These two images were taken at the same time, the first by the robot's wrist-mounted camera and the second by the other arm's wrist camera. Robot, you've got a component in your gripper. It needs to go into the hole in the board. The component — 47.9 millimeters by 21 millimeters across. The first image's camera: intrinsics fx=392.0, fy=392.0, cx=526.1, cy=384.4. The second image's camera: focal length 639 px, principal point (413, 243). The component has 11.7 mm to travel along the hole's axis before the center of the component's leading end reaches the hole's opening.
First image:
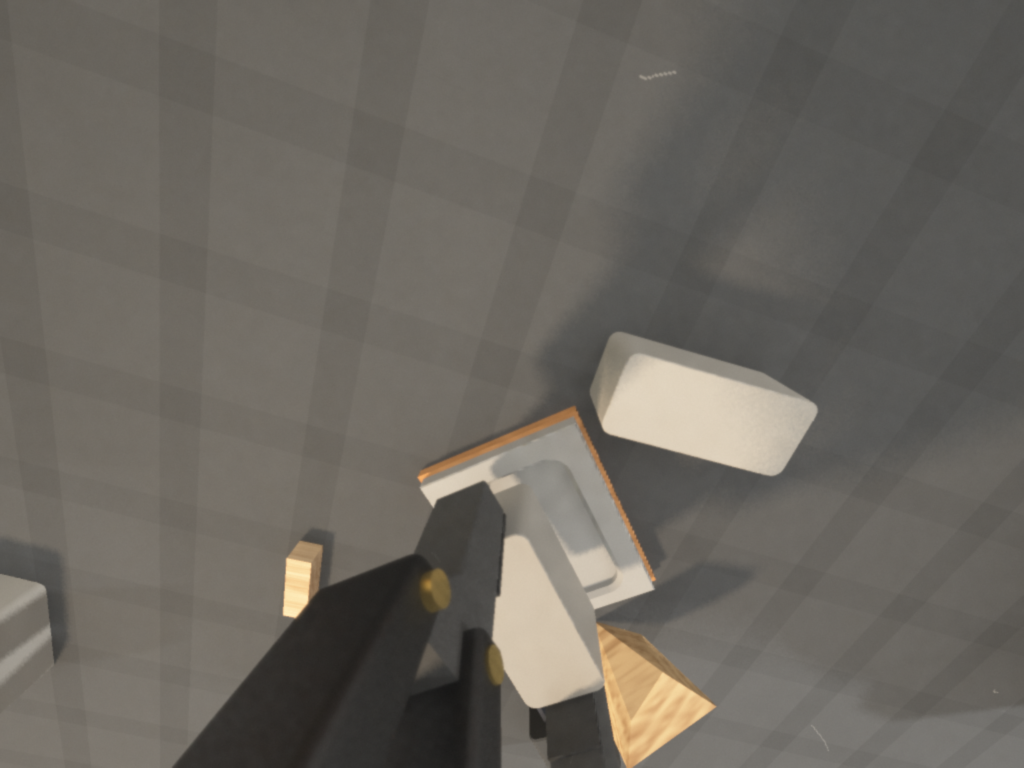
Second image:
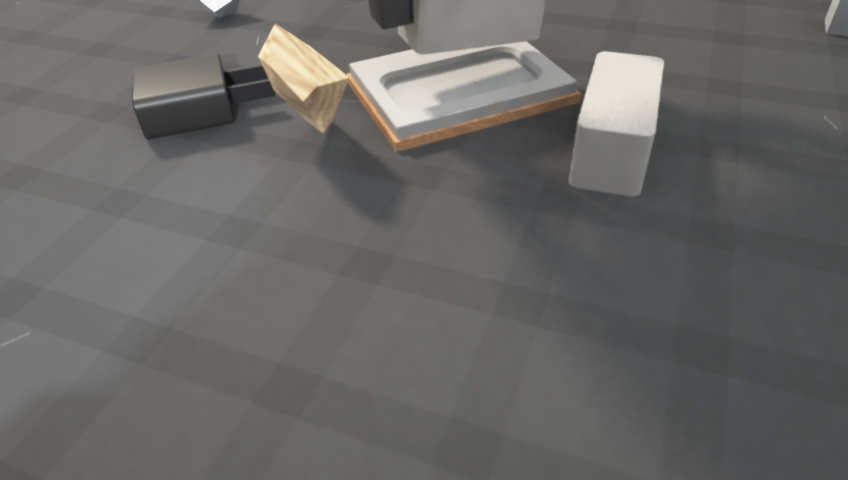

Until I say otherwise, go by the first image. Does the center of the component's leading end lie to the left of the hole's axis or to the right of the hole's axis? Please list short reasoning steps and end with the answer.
Leading end at (530, 562), hole at (554, 540)
Gap along the axis ≈ 11.7 mm
Pushed straight in, it lands at (530, 533)
Its miss has a component of 23.8 px to the left
Scale that way ≈ 3.21 px/mm
Offset = 23.8 / 3.21 = 7.4 mm
Final answer: left
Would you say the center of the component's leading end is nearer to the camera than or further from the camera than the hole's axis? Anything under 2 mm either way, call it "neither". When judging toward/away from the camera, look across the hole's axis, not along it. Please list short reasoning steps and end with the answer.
The first image: leading end at (530, 562), hole at (554, 540)
The second image: leading end at (468, 35), hole at (461, 76)
Let g be the gap along the axis, d the offset away from the first image's camera, and s the offset to the right in the first image
s ≈ -7.4 mm
In the first image it looks 5.5 mm out along the axis: 0.68 g + 0.73 d + 0.03 s = 5.5
In the second image it looks 2.7 mm across the axis (right is positive): -1.0 d + 0.05 s = 2.7
Solving: g = 11.7 mm, d = -3.1 mm
Final answer: nearer
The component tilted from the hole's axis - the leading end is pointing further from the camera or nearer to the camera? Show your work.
Leading end at (530, 562)
20 mm back along its center line: (527, 623)
If it were straight, that would be at (530, 629)
The difference has a component of 5.6 px nearer to the camera
At about 3.04 px/mm, that's 5.6 / 3.04 = 1.8 mm
Its tail end leans asin(1.8 / 20) = 5° that way, so its leading end points further from the camera
Final answer: further
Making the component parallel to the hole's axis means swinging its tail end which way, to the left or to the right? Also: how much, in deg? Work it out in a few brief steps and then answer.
Leading end at (530, 562)
20 mm back along its center line: (527, 623)
If it were straight, that would be at (530, 629)
The difference has a component of 2.8 px to the left
At about 4.26 px/mm, that's 2.8 / 4.26 = 0.7 mm
Its tail end leans asin(0.7 / 20) = 2° that way, so its leading end points to the right
Final answer: 2° right
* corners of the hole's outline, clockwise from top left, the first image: (477, 490), (558, 458), (623, 584), (550, 609)
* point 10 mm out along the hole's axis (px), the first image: (556, 565)
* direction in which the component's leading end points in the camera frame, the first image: [0.04, -0.27, 0.96]
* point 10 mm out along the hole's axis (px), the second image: (461, 49)
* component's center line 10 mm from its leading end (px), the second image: (471, 7)
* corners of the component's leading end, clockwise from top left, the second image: (395, 31), (513, 17), (542, 39), (418, 55)
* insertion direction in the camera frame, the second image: [0.05, 0.74, 0.67]
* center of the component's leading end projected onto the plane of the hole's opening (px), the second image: (468, 65)
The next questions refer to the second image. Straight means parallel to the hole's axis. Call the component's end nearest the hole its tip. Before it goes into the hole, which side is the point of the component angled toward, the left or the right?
It's angled toward the left.
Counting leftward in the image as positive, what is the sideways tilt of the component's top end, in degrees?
-5°
